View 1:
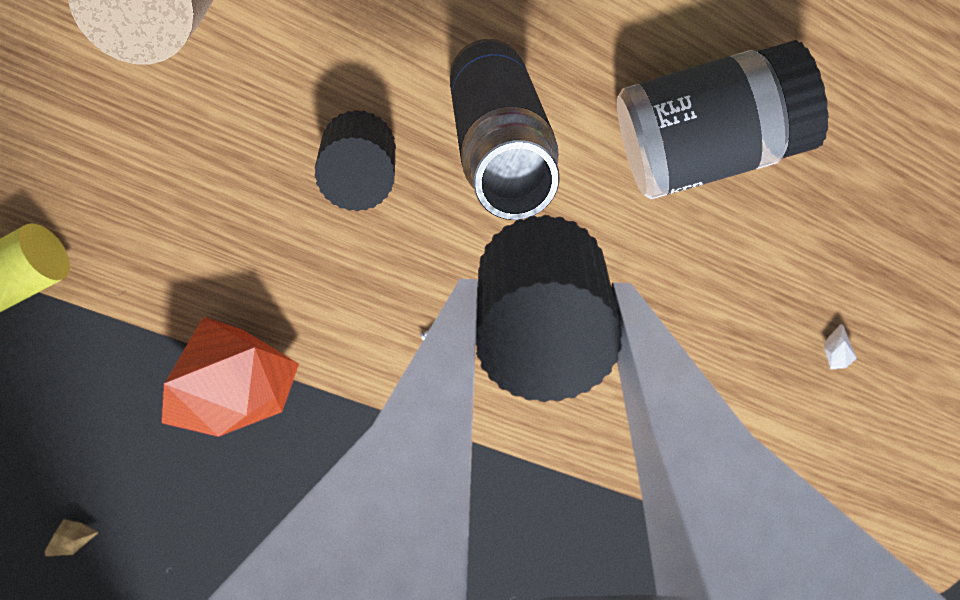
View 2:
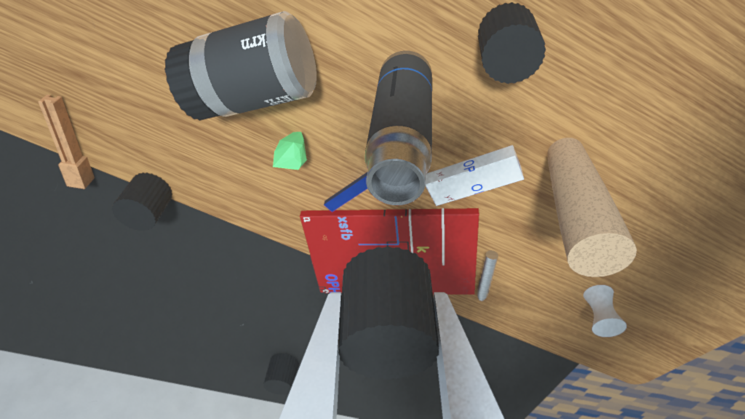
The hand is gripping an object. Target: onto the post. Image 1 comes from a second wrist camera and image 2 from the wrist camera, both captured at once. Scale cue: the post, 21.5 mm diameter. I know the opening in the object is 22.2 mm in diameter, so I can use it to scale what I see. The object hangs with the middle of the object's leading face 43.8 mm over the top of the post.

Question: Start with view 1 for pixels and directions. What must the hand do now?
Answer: Swing the object's back end 5.2° to the right, pivoting on its leading end. Then guide it straight on.
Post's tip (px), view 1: [516, 182]
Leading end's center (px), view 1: [541, 272]
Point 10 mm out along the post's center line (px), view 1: [521, 199]
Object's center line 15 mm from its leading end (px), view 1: [545, 312]
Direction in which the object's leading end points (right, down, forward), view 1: [0.02, -0.53, 0.85]
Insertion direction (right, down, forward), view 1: [-0.08, -0.54, 0.84]
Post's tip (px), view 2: [395, 183]
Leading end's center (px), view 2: [386, 276]
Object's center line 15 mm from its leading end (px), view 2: [387, 319]
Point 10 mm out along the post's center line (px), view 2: [393, 201]
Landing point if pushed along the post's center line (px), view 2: [395, 183]
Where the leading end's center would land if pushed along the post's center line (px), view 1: [516, 182]
